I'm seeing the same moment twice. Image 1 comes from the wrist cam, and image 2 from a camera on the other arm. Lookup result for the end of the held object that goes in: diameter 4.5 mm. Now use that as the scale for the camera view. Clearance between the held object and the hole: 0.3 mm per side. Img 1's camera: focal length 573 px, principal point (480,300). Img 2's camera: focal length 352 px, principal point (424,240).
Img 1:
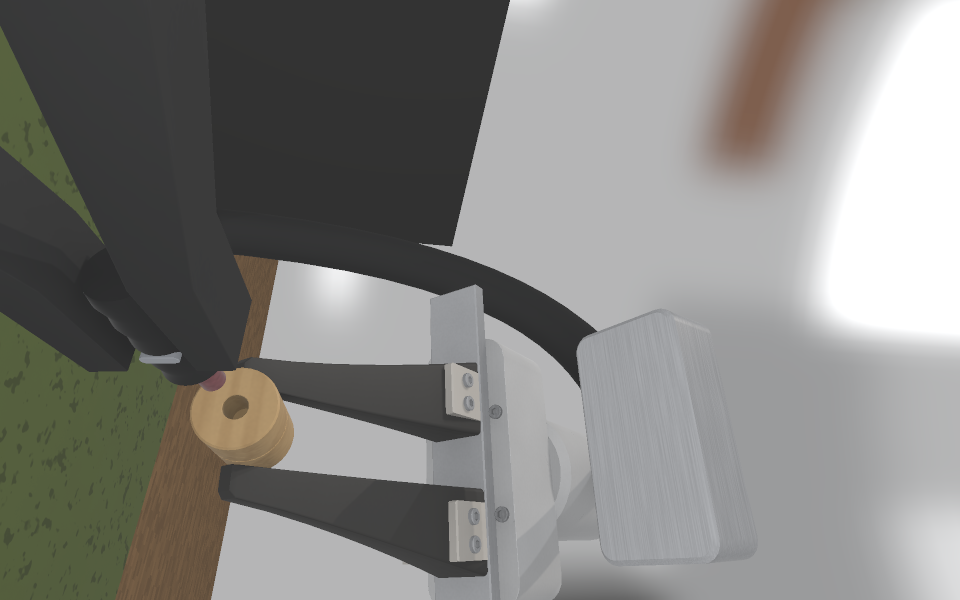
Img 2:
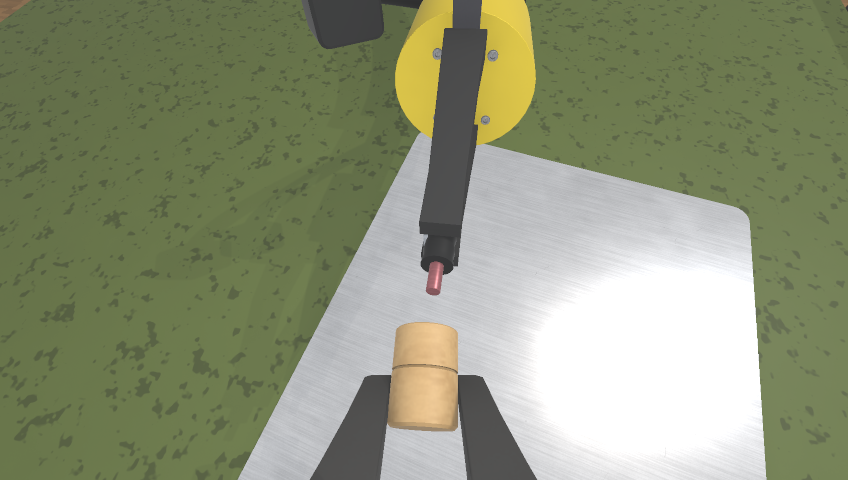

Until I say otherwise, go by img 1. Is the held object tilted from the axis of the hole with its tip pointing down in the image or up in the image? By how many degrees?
5 deg down
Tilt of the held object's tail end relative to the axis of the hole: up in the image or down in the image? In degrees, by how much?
5 deg up
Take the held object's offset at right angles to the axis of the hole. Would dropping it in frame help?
Yes
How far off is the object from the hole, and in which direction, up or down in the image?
1 mm up
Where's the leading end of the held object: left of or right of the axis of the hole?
left
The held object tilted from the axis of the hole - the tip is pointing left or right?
right
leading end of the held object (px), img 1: (214,380)
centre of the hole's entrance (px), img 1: (235,406)
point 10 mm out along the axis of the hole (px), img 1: (223,391)
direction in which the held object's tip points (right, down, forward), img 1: [-0.03, 0.54, 0.84]
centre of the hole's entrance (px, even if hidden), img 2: (426,331)
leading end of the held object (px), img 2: (432,291)
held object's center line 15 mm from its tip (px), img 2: (438,252)
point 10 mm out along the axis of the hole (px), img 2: (428,298)
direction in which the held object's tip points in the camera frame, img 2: [-0.14, 0.77, -0.62]
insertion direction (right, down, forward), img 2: [-0.05, 0.85, -0.52]
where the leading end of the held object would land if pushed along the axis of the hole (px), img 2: (431,333)
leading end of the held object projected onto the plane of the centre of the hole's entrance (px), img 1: (229,401)
